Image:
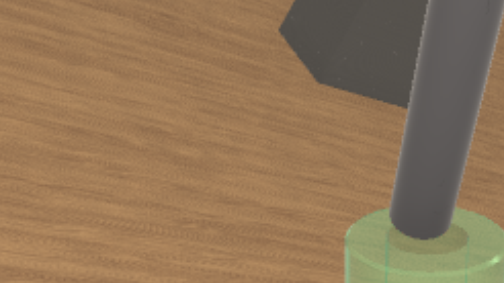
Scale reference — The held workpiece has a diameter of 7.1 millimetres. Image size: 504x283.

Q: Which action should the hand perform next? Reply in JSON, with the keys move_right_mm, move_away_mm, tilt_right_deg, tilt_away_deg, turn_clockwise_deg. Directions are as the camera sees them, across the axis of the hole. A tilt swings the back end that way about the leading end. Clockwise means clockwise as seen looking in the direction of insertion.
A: {"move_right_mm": 0.9, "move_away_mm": -1.6, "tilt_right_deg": -7, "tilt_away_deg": 24, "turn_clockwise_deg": 0}
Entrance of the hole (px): (427, 236)
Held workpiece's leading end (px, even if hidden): (419, 219)
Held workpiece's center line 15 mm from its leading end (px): (440, 123)
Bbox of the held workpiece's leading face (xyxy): [394, 200, 444, 238]
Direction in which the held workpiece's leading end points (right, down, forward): [-0.12, 0.68, 0.73]
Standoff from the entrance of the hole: 1 mm
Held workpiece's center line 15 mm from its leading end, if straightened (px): (423, 92)
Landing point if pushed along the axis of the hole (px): (419, 229)
